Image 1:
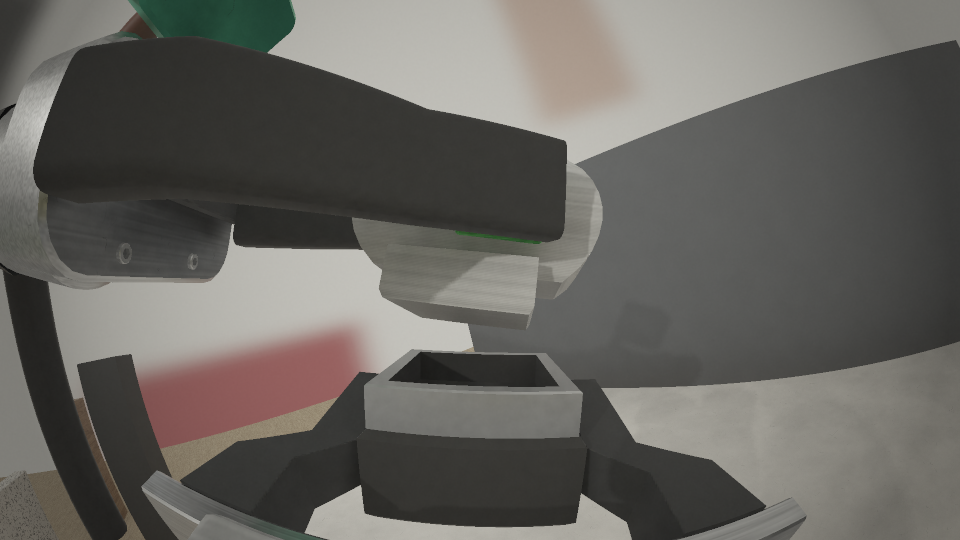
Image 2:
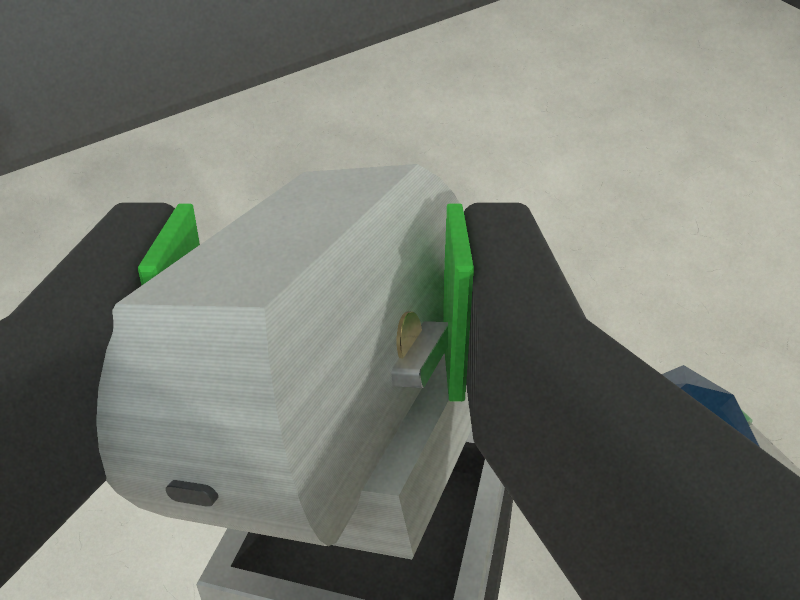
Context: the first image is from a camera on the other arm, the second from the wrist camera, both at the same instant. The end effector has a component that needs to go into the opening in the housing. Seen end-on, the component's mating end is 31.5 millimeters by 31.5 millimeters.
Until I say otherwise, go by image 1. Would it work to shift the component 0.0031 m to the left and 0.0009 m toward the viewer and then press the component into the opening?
Not yet. That move goes the wrong way. Tilt the component's tail end 6.5° to the left and 11.5° toward the viewer, pivoting on its leading end. Turn it 5.8° anticlockwise, as seen from its tail end. Shift the component 0.0031 m to the right and 0.0009 m toward the viewer. Then guide it straight in.
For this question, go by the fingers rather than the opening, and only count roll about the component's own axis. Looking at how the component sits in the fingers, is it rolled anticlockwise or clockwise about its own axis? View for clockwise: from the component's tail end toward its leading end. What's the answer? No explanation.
clockwise
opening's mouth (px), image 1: (475, 366)
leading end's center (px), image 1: (464, 316)
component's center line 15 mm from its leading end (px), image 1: (472, 256)
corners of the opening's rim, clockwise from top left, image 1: (387, 380), (420, 351), (536, 355), (559, 386)
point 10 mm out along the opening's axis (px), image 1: (476, 325)
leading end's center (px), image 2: (355, 465)
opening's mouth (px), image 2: (369, 501)
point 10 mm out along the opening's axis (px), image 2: (367, 459)
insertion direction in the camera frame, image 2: [0.02, 0.81, 0.58]
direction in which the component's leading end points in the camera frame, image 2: [0.18, 0.88, 0.44]
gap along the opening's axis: 0.0119 m
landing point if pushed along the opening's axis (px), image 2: (359, 515)
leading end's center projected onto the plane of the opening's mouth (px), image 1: (463, 365)
